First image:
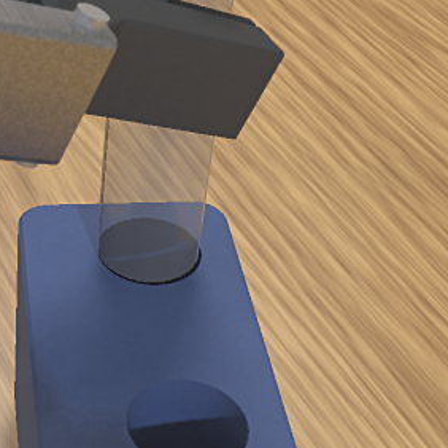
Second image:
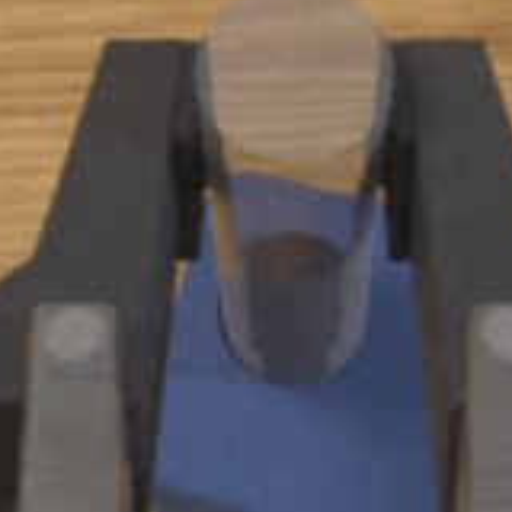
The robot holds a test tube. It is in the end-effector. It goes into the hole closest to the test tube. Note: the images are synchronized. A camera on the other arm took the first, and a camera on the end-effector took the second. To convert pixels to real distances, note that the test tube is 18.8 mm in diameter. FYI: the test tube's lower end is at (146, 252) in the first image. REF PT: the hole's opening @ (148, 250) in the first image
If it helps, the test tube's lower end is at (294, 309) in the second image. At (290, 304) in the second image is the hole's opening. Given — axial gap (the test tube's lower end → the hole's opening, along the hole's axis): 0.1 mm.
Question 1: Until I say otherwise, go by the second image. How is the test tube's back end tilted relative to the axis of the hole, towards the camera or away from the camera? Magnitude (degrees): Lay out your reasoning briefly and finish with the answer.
If it were straight, the test tube would be seen about 19° from end-on
It's seen about 19° from end-on
Its back end leans 19 - 19 = 0°
=> 0°

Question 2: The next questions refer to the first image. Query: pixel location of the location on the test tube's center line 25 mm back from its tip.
(158, 142)

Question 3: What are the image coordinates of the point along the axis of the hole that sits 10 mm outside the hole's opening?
(153, 208)

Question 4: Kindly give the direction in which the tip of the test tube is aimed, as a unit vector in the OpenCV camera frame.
[0.03, 0.79, 0.61]

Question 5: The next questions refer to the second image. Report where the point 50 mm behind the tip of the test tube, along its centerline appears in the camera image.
(294, 131)

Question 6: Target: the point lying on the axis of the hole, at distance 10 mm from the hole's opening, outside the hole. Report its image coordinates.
(290, 275)

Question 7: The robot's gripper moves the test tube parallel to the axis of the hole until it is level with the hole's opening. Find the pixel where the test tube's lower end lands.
(294, 310)

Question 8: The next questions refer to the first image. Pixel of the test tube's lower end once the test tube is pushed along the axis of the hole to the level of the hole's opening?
(146, 252)

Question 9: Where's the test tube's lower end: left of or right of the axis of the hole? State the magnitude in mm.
Left, 0.4 mm

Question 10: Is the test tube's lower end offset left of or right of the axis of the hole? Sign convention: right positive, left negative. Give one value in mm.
-0.4
